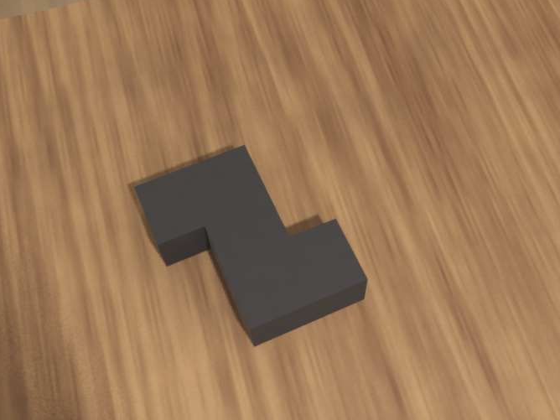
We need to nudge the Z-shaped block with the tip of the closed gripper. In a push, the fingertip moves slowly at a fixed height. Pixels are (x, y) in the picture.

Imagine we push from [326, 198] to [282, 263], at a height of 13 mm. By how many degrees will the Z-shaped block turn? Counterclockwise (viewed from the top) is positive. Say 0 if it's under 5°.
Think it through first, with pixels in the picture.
In the picture, it goes mostly down.
The center of mass is at [249, 243].
The push's line passes right of the center of mass.
Pushing down, right of the center of mass, turns it clockwise.
Answer: -18
